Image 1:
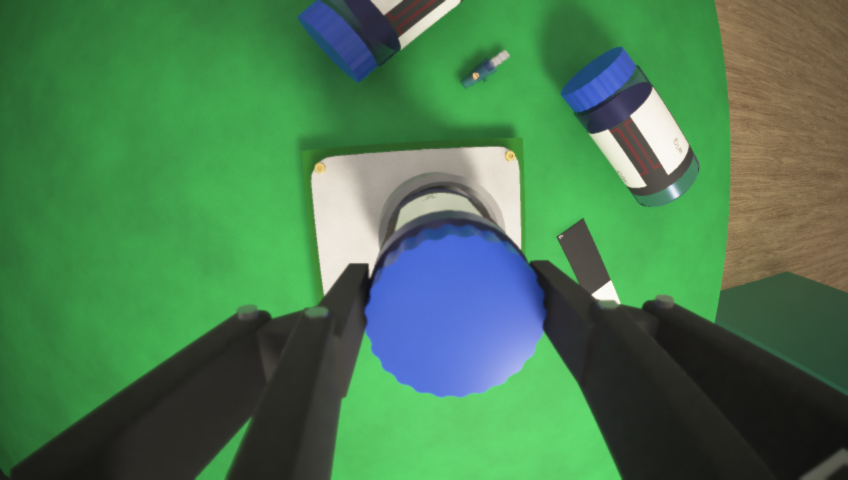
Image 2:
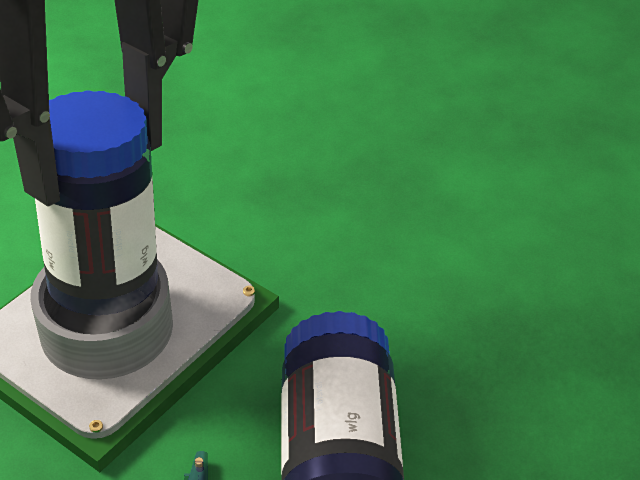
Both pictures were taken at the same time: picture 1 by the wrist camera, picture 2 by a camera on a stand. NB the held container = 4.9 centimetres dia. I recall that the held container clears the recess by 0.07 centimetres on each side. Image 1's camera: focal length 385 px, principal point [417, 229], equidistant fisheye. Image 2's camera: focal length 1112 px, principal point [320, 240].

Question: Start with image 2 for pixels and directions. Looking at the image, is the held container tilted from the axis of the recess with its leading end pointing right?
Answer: No

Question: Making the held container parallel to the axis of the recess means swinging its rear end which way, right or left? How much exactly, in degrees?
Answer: 4 degrees left

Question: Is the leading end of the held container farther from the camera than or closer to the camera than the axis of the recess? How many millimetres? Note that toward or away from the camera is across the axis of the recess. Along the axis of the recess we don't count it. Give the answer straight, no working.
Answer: 2 mm farther

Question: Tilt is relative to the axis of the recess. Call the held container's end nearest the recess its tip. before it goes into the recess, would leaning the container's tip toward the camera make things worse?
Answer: yes

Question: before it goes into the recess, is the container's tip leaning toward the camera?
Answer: yes

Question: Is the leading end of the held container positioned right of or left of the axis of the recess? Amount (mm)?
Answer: 2 mm right

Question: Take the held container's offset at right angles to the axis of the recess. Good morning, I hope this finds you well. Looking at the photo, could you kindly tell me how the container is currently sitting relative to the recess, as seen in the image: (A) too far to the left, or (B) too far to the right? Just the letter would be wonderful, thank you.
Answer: B
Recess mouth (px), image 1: [443, 239]
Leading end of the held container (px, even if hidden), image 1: [439, 241]
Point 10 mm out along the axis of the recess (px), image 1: [447, 243]
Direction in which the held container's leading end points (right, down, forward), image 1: [0.00, -0.22, 0.98]
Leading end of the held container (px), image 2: [103, 281]
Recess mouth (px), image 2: [99, 289]
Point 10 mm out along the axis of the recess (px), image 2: [96, 273]
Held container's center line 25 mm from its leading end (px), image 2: [98, 238]
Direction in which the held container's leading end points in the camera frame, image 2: [-0.05, 0.78, 0.62]
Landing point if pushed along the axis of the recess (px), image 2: [103, 285]
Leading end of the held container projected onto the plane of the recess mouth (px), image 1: [438, 239]
